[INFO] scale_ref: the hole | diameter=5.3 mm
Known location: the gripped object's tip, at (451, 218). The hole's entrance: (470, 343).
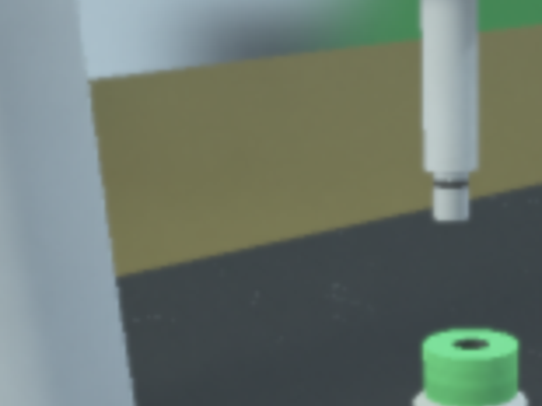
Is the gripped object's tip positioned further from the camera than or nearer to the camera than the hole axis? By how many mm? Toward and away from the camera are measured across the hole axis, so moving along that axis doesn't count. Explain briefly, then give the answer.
Tip at (451, 218), hole at (470, 343)
Gap along the axis ≈ 19.4 mm
Pushed straight in, it lands at (451, 351)
Its miss has a component of 7.1 px nearer to the camera
Scale that way ≈ 2.12 px/mm
Offset = 7.1 / 2.12 = 3.3 mm
Final answer: Nearer, 3.3 mm
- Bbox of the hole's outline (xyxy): [453, 338, 488, 349]
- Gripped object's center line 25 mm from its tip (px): (449, 25)
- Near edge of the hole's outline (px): (471, 349)
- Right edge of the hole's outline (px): (488, 343)
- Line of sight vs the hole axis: 72 deg
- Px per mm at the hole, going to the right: 6.7
